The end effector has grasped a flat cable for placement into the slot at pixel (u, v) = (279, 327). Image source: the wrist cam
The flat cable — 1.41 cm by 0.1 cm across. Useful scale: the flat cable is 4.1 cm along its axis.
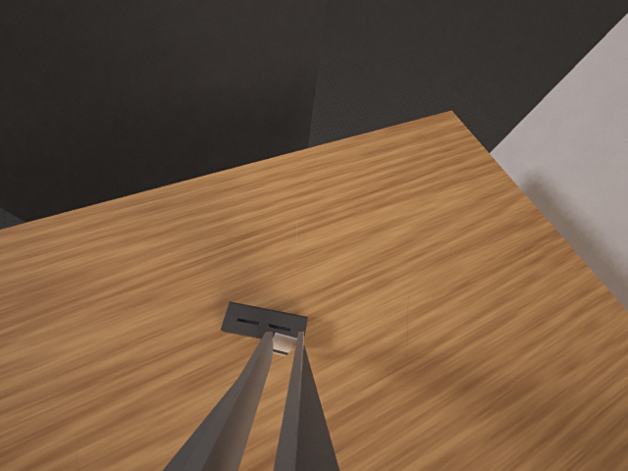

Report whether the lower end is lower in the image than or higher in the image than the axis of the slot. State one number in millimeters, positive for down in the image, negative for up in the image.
16
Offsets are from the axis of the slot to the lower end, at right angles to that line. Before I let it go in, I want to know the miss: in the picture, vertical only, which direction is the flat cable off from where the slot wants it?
Down
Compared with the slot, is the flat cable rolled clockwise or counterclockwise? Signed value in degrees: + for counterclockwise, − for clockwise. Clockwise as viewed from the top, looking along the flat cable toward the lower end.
-2
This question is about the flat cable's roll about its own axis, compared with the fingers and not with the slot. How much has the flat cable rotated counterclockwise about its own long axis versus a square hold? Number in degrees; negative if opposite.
-10
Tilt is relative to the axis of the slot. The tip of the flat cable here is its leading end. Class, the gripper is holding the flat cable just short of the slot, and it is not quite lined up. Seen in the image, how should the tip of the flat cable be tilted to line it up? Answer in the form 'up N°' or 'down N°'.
up 9°
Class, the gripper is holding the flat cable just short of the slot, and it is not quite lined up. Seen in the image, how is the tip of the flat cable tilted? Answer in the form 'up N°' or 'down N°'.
down 9°
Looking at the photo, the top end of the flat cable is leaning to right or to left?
right
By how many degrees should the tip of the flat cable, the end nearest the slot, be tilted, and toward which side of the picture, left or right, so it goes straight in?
10° to the right
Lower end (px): (275, 353)
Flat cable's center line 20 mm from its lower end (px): (281, 345)
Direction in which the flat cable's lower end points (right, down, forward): [-0.28, 0.55, 0.78]
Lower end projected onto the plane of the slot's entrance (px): (275, 353)
